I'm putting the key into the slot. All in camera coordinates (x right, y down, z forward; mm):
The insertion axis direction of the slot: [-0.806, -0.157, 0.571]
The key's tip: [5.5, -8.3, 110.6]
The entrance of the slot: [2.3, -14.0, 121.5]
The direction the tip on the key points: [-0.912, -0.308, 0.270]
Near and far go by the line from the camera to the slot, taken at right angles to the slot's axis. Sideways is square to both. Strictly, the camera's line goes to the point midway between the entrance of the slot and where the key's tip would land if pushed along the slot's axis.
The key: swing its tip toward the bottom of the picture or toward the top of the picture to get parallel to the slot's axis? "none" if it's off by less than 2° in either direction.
down

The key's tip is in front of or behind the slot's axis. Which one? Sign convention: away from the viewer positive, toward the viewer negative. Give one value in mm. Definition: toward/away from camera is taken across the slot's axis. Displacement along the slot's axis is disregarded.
-7

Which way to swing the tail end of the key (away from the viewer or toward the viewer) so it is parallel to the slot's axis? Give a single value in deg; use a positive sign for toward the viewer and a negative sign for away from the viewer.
18.0

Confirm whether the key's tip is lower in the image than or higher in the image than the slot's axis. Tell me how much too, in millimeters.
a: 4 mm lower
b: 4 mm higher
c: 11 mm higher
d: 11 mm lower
a
